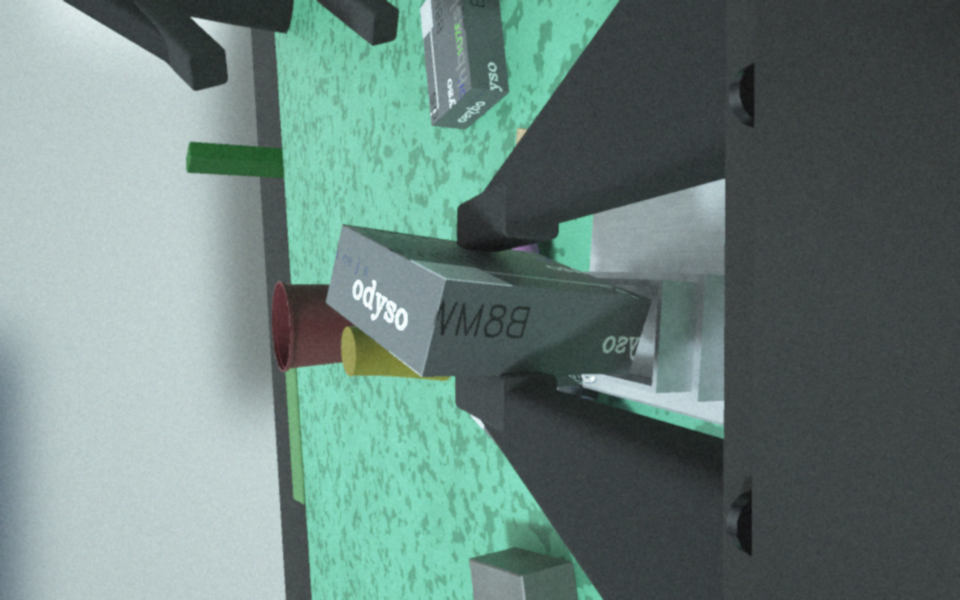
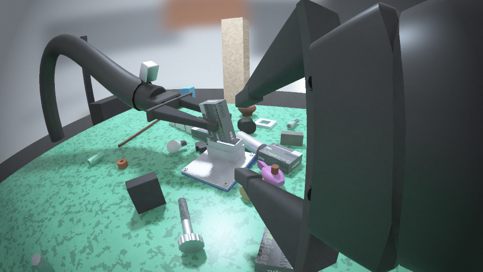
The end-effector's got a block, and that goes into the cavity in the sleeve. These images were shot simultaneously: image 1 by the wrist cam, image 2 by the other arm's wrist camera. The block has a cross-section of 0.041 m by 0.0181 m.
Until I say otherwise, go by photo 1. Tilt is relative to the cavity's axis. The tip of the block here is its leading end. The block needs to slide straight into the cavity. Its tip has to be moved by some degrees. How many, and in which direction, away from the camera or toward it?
11.0 degrees, toward the camera.
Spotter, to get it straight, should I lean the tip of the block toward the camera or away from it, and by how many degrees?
Toward the camera, 11.0°
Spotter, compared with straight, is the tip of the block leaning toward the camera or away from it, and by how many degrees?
Away from the camera, 11.0°
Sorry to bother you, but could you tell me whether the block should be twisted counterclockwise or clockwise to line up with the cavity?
Counterclockwise
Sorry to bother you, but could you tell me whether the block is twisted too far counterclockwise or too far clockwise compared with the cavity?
Clockwise
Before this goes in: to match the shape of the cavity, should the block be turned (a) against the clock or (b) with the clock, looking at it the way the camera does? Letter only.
a
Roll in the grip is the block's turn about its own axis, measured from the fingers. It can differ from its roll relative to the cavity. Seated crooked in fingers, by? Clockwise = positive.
+18.4°
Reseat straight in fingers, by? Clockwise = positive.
-18.4°
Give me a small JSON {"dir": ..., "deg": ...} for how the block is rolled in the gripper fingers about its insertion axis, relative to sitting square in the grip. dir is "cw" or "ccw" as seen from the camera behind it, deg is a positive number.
{"dir": "cw", "deg": 18.4}
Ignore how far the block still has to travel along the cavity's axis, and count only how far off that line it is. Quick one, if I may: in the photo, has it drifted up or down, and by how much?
Up, 5 mm
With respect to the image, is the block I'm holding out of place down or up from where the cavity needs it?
up
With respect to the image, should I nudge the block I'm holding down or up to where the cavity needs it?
down
